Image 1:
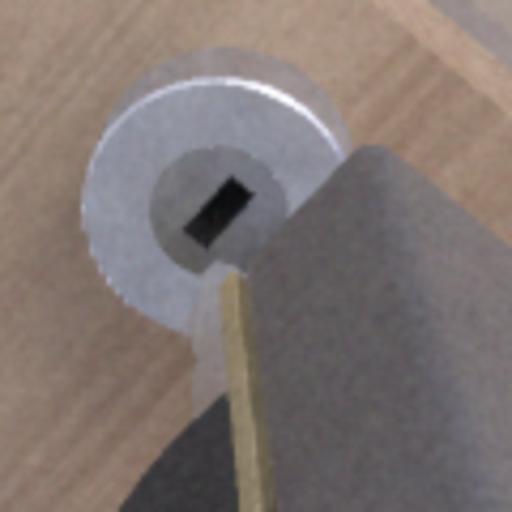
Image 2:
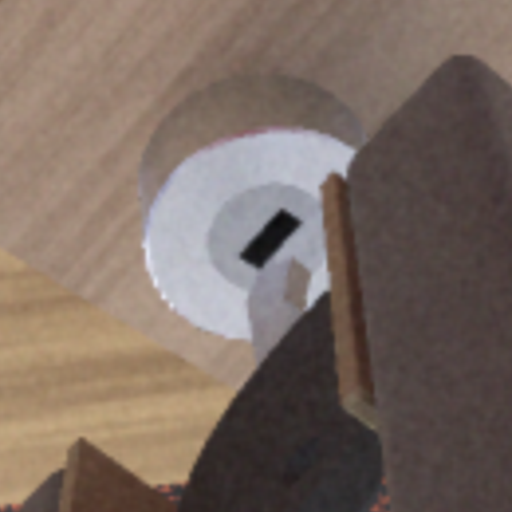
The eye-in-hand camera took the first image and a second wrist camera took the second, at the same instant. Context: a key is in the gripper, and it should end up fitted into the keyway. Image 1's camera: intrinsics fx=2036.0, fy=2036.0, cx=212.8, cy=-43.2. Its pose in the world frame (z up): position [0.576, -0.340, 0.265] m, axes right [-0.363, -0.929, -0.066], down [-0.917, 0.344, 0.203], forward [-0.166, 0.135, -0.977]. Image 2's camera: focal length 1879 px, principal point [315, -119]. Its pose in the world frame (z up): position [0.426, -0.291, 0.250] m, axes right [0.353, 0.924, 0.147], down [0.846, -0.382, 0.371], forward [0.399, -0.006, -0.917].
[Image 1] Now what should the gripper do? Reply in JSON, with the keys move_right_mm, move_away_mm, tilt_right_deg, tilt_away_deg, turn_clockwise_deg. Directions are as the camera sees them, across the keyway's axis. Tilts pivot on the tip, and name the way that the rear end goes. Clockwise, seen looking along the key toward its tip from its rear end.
{"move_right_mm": -1.1, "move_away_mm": -2.3, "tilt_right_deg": -5, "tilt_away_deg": -13, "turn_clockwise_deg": -2}
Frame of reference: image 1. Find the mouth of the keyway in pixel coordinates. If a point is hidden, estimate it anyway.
[218, 212]
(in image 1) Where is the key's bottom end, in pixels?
[219, 276]
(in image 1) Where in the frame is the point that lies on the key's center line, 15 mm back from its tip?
[217, 388]
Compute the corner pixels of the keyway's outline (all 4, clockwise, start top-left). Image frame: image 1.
[230, 174], [255, 195], [206, 250], [181, 229]
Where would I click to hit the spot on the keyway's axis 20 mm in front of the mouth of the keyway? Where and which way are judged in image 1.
[202, 296]
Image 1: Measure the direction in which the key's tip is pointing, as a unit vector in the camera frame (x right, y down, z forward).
[0.01, -0.43, 0.90]
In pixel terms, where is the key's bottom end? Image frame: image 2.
[275, 271]
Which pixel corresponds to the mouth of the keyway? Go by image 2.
[270, 238]
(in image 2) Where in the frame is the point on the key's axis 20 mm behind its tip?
[293, 356]
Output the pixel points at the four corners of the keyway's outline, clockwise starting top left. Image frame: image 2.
[281, 206], [303, 221], [259, 270], [236, 256]
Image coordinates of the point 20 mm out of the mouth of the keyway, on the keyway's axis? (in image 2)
[299, 364]
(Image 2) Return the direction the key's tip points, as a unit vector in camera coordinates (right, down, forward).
[-0.09, -0.14, 0.99]
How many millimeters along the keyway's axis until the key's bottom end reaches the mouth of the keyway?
9 mm
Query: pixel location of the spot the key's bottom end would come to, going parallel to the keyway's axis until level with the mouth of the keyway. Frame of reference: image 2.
[263, 217]
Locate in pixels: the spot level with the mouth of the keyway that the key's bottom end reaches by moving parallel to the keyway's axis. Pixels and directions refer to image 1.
[226, 239]
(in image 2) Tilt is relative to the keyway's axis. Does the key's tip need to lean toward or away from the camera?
It needs to lean toward the camera.
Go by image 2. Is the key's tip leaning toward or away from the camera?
It's leaning away from the camera.
